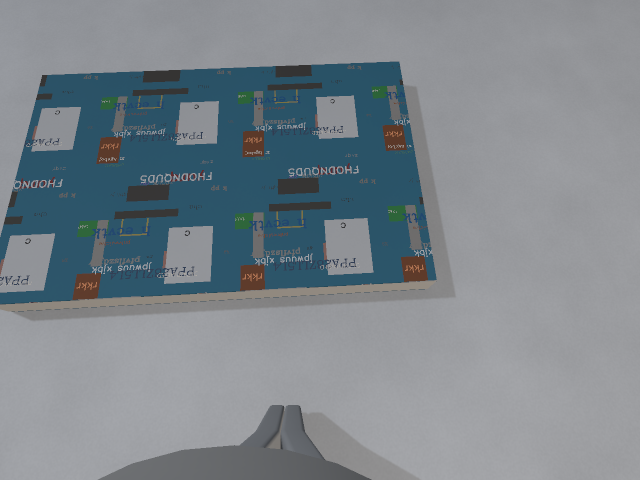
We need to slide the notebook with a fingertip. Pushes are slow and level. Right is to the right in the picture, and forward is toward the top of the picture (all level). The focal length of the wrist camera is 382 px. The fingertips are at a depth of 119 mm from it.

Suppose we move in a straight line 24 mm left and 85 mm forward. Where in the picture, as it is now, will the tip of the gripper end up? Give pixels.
[229, 195]

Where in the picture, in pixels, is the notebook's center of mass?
[222, 175]

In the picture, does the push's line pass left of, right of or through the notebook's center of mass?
Through it

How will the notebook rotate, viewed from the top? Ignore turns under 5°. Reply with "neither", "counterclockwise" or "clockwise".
neither
